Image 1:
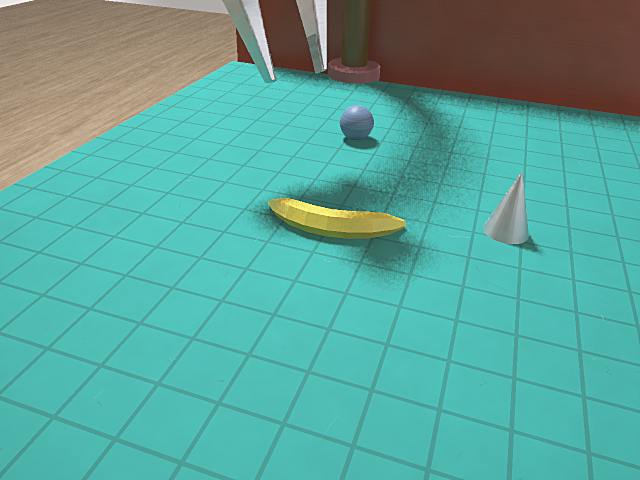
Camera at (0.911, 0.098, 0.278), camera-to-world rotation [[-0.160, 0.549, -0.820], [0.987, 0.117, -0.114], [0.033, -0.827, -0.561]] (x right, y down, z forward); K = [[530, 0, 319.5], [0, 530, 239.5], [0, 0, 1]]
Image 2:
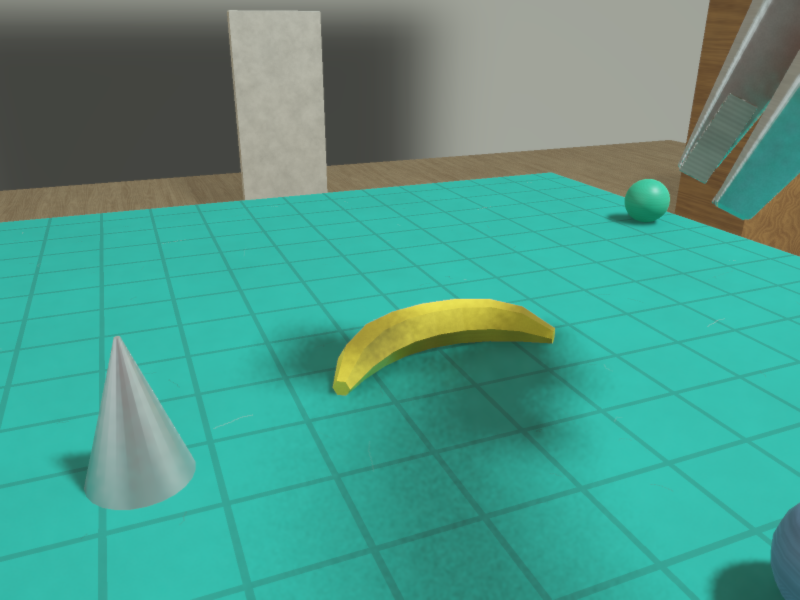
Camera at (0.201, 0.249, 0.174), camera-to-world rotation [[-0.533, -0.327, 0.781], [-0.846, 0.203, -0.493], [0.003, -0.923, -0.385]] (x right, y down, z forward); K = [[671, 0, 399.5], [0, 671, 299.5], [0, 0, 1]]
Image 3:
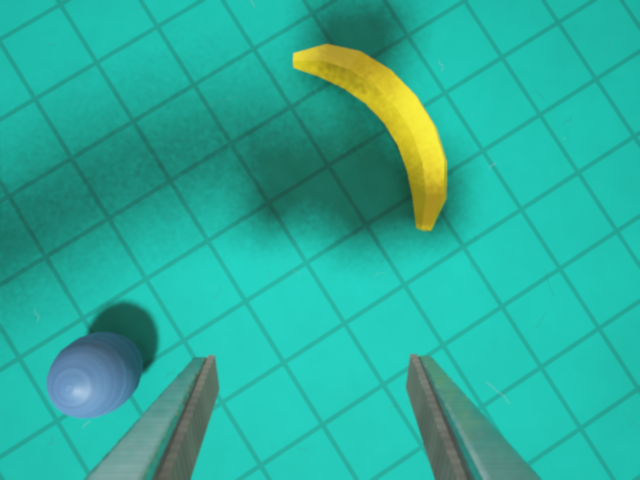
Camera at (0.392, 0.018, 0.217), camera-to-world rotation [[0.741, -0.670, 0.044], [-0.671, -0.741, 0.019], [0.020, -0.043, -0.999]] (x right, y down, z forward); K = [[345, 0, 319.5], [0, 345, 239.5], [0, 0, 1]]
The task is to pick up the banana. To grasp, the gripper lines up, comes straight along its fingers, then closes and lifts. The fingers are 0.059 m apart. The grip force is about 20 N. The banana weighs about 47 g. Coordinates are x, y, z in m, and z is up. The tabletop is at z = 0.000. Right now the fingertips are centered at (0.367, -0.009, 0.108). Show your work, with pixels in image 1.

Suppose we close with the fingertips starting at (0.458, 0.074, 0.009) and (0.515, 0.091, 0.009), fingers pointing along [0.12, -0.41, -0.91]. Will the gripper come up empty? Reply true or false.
Open fingertips: (359, 211) and (372, 244)
Their height above the table: 0.009 m
Way in: clear.
The fingers overlap it by 0.016 m from their tips.
Width at the pads: 0.025 m
Once gripped, the pads press on it head-on.
Weight: about 47 g
Center of mass: (330, 219)
The pads can hold that.
Answer: false
